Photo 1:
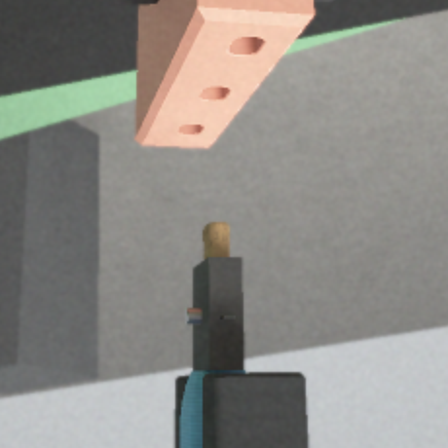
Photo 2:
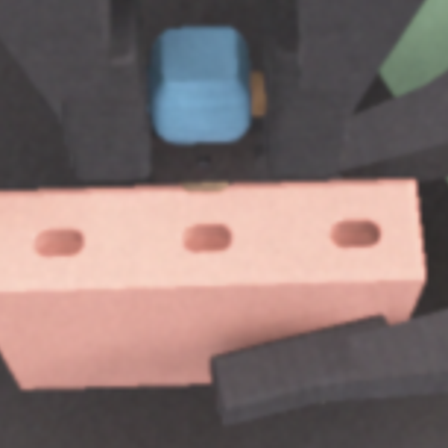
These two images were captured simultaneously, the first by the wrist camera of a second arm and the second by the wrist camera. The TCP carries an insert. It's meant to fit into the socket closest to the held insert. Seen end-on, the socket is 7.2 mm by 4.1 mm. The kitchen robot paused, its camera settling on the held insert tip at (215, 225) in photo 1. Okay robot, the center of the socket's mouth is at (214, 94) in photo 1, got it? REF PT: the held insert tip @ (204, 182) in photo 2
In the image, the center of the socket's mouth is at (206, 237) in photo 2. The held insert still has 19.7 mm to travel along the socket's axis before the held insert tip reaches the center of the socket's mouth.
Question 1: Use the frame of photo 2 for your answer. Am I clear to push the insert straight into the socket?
Yes. It's lined up and straight, so guide it straight in.

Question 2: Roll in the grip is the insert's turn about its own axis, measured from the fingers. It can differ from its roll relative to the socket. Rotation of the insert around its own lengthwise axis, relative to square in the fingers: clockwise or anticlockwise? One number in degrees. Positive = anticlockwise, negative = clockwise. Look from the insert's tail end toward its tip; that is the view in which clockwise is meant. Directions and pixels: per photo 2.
0

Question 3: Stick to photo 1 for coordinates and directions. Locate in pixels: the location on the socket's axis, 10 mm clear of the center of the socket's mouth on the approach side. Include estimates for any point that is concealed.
(215, 158)

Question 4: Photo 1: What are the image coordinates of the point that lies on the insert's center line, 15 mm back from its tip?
(217, 339)

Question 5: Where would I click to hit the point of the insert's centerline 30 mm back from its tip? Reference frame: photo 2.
(200, 70)

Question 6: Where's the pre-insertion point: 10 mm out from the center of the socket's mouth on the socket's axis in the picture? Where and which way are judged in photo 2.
(205, 210)

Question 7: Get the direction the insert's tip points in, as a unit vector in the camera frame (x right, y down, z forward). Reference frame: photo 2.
[0.02, 0.43, 0.90]

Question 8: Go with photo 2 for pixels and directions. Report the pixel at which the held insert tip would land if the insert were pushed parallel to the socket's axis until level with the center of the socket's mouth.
(206, 237)

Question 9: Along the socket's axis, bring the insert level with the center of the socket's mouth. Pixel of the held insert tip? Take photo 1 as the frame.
(214, 94)
